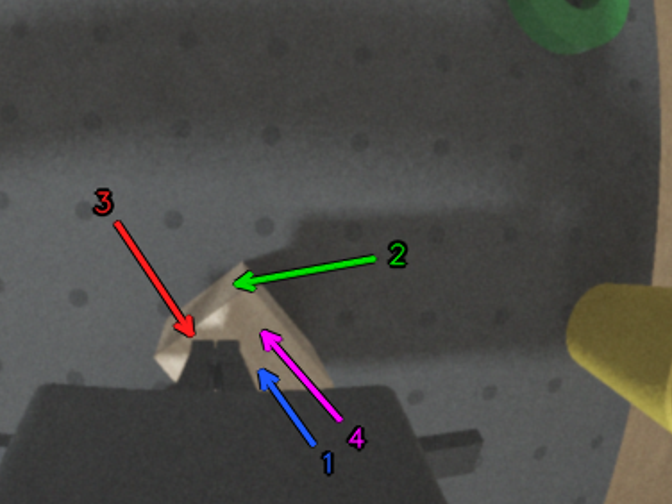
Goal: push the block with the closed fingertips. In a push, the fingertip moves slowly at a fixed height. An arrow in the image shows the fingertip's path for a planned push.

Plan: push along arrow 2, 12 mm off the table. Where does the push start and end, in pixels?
From [373, 258] to [237, 283]

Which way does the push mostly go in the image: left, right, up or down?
left

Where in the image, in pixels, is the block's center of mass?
[242, 351]

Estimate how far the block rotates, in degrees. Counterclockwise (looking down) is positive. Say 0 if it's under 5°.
39
